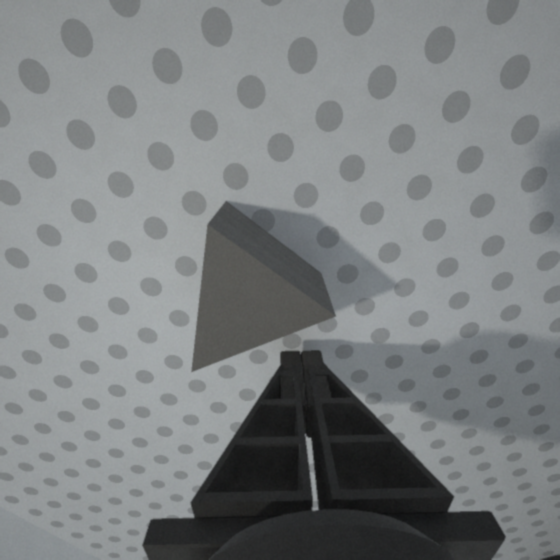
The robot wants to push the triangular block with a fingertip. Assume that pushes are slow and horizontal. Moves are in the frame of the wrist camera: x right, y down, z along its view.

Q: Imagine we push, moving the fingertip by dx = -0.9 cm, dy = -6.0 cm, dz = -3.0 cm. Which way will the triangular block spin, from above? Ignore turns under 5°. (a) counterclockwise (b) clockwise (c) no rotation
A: a

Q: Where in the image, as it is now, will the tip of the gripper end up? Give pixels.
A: (282, 228)

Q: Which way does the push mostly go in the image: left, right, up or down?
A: up

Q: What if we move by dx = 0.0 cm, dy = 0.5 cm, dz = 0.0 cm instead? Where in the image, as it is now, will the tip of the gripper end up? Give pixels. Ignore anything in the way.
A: (300, 377)

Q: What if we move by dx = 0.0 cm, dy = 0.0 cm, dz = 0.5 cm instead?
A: (299, 362)
